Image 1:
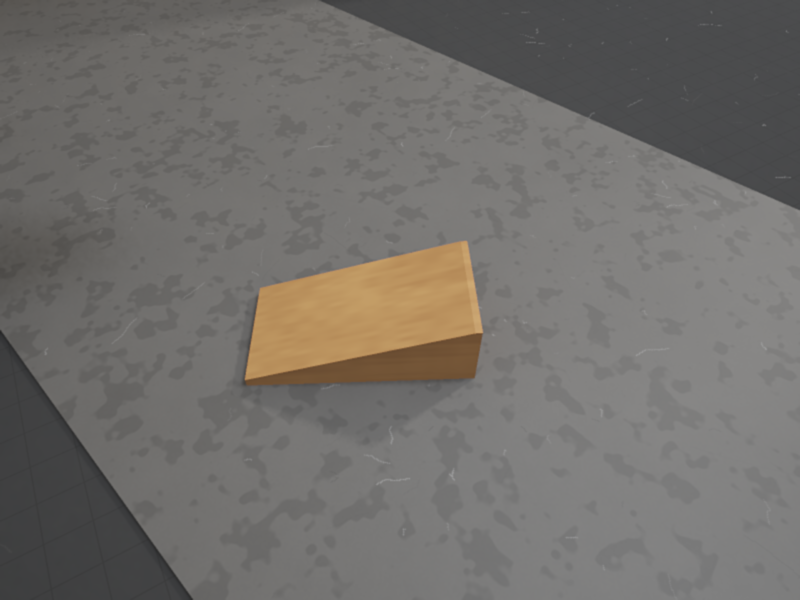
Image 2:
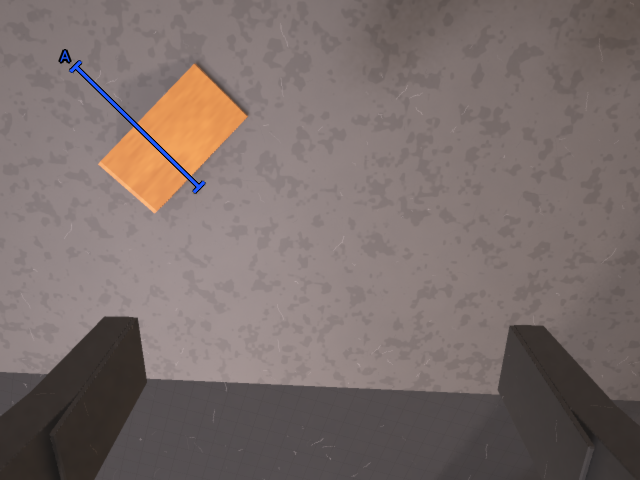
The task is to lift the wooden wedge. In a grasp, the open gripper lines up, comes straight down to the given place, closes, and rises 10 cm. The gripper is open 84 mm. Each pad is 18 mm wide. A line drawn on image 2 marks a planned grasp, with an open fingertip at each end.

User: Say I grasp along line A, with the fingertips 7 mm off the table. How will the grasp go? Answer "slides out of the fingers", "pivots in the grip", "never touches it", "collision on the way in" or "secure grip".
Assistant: secure grip
